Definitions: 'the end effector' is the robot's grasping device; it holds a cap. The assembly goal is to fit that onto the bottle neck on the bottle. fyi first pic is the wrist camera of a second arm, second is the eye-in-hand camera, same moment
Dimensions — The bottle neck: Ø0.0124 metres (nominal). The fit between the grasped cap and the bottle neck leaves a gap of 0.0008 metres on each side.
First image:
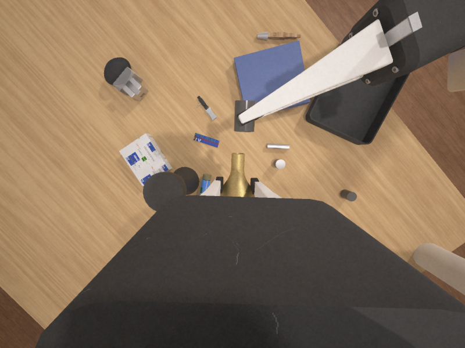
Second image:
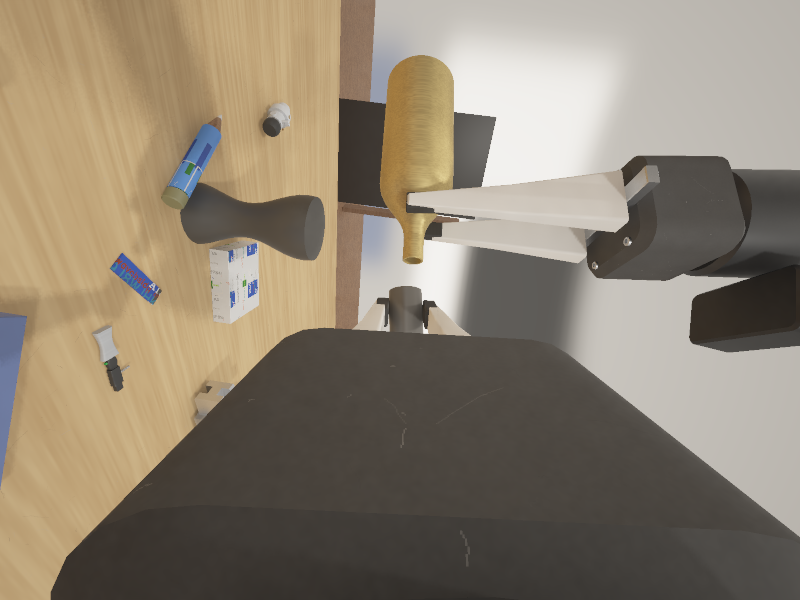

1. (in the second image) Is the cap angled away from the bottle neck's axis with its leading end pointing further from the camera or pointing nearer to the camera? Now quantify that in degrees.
0°
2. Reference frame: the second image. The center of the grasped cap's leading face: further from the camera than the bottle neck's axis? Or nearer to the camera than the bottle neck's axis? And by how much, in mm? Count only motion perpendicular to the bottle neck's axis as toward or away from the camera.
Nearer, 4 mm
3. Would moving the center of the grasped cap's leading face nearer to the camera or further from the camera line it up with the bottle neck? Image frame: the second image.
Further
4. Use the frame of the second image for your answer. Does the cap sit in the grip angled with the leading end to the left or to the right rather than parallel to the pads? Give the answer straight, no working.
Left
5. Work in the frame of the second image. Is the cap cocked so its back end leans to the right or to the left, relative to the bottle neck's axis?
Right
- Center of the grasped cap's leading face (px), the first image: [244, 131]
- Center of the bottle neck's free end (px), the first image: [238, 153]
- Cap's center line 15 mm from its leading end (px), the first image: [244, 114]
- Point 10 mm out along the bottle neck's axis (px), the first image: [238, 142]
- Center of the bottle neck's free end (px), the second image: [412, 260]
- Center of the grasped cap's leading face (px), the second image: [405, 290]
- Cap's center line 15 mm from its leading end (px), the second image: [405, 316]
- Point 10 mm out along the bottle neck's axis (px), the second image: [412, 276]
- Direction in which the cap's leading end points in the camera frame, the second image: [-0.02, -0.96, 0.27]
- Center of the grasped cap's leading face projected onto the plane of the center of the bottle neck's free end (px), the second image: [406, 257]
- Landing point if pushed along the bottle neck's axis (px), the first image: [242, 153]
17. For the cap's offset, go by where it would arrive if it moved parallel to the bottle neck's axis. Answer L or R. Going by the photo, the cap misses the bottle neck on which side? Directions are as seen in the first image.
R
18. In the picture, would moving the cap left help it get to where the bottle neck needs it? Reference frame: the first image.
Yes
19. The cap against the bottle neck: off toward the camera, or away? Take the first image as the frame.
away
